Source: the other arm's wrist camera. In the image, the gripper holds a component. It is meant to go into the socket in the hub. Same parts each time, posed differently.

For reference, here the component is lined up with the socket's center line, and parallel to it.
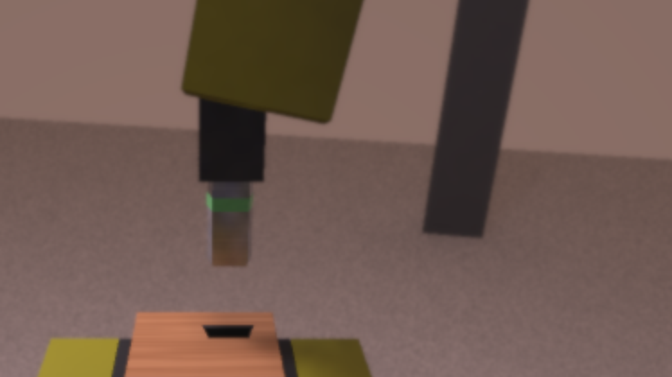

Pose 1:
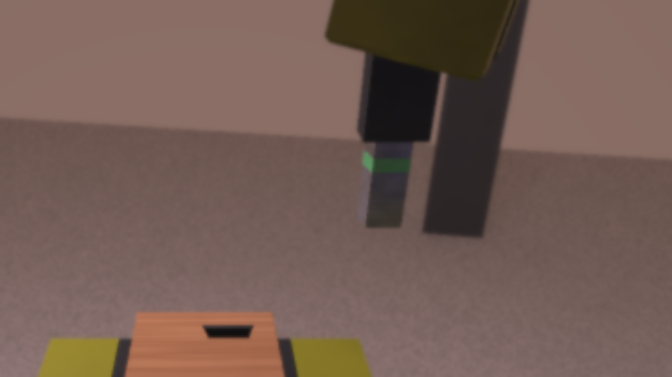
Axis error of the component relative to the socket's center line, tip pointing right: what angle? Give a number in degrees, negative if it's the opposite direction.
-0.6
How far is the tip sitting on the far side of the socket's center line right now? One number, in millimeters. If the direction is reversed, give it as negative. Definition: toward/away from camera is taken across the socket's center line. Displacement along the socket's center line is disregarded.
4.6
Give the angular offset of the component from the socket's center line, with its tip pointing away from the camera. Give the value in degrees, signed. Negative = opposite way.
5.0
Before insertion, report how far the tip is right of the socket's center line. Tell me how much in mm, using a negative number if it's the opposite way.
24.7

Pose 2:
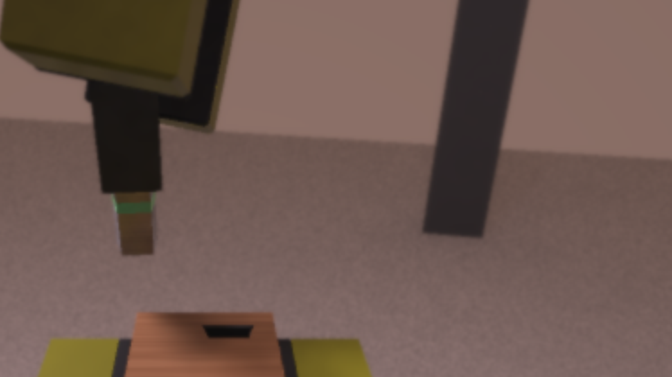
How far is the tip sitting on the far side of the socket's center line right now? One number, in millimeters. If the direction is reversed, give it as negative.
12.3
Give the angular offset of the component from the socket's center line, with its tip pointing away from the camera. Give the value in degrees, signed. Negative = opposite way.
20.0
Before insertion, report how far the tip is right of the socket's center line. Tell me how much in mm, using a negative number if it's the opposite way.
-16.0

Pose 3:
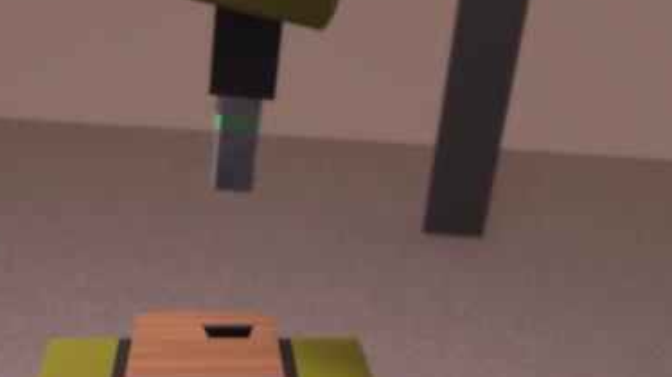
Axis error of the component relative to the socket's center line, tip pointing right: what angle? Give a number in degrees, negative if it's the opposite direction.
-4.3
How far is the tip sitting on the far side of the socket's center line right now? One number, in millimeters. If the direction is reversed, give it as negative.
3.7
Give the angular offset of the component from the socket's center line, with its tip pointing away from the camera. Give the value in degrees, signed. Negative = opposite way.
-6.7
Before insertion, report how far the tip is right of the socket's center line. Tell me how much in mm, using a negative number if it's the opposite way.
0.3

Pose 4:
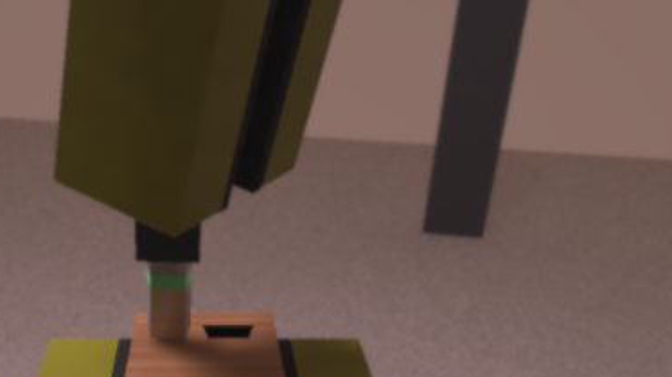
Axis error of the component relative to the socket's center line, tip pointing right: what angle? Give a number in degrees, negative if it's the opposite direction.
-1.8
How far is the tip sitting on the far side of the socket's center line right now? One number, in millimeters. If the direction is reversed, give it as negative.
-3.3
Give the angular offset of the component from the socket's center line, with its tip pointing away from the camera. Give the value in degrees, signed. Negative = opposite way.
3.1
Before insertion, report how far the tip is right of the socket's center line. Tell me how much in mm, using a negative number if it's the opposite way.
-10.5

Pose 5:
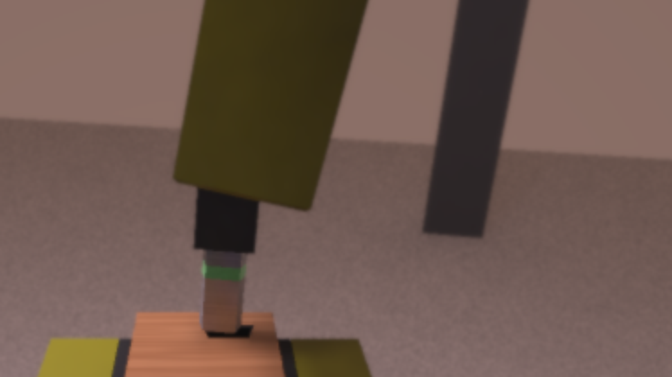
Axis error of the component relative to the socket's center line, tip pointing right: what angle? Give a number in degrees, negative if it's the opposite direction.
-3.4
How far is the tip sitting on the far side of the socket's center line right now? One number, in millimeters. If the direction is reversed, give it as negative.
-0.1
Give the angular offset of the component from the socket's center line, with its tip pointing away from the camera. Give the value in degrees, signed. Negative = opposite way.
-6.8
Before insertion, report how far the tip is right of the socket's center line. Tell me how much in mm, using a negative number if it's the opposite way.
-1.6

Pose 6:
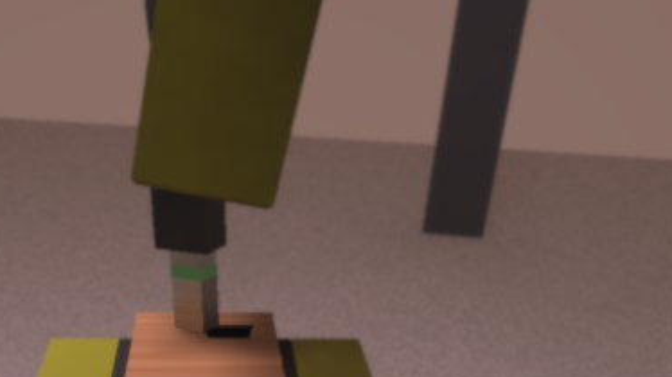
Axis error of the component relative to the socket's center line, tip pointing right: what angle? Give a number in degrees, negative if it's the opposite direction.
2.6
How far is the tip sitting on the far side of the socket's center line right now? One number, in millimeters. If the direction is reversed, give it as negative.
0.0
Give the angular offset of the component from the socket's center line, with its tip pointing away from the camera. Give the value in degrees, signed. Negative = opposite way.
-3.2
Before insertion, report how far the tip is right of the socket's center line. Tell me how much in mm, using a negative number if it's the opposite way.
-5.9

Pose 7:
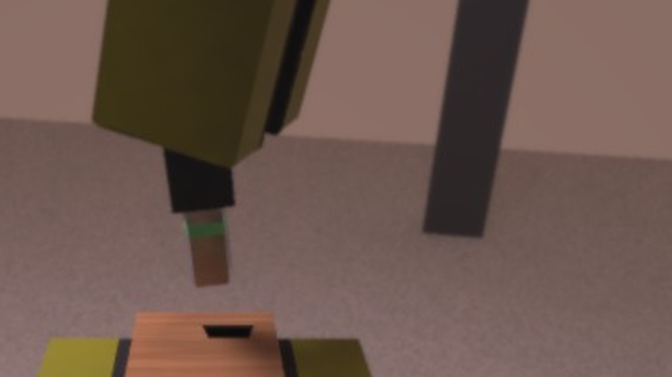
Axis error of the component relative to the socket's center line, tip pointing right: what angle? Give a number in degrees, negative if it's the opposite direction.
6.1
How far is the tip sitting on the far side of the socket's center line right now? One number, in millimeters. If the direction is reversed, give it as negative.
2.4
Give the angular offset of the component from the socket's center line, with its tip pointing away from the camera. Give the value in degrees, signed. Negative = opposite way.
7.1
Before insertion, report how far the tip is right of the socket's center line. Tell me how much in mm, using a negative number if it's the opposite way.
-2.9
